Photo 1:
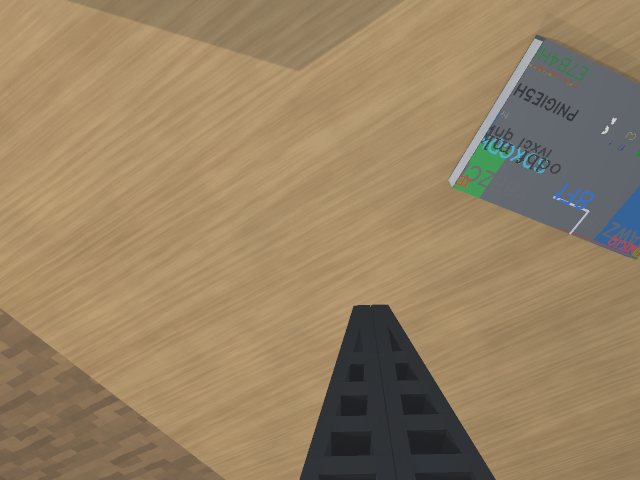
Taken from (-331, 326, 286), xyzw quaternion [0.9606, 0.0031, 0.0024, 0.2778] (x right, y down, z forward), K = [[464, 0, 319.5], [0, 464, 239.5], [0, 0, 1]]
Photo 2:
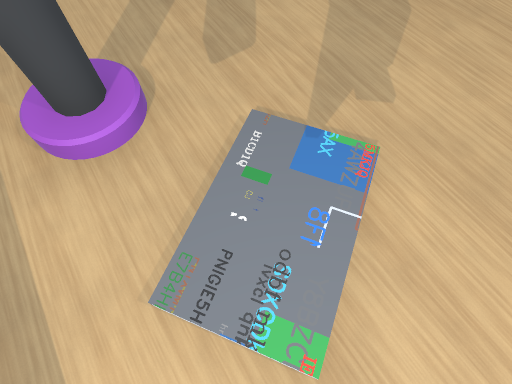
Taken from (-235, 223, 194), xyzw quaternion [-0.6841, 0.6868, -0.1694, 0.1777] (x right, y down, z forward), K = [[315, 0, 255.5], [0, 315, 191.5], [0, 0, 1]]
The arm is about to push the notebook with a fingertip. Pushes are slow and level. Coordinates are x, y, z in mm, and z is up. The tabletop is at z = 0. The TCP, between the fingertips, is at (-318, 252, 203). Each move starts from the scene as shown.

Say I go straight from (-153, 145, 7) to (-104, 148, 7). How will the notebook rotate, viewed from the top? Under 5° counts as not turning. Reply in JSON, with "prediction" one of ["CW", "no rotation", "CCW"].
{"prediction": "CCW"}

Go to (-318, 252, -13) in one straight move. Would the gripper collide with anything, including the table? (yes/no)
yes

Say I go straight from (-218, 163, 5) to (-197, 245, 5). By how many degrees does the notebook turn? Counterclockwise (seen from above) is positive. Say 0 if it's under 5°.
-35

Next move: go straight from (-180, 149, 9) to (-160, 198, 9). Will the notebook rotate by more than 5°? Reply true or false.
false

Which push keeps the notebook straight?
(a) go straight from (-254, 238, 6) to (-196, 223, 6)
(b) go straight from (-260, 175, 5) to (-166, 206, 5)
(a)

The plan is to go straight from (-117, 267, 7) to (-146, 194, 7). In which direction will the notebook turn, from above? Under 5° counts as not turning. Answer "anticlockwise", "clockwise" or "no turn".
clockwise

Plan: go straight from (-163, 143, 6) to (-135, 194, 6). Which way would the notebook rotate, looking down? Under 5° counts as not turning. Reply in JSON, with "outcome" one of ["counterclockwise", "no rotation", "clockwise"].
{"outcome": "counterclockwise"}

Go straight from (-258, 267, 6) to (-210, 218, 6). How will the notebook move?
It slides, and turns counterclockwise by about 10° (seen from above).

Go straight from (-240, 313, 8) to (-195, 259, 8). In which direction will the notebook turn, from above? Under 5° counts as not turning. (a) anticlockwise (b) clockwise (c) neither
c

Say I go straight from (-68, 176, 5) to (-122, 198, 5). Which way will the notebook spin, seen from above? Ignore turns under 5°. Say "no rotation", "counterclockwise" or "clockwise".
no rotation

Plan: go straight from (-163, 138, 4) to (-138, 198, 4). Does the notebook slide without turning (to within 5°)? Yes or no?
No

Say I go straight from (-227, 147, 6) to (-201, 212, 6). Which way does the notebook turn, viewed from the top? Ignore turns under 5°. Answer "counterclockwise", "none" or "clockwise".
clockwise

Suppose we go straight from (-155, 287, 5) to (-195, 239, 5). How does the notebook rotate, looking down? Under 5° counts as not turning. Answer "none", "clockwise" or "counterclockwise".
counterclockwise

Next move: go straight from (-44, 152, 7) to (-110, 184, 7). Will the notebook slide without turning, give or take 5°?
Yes.
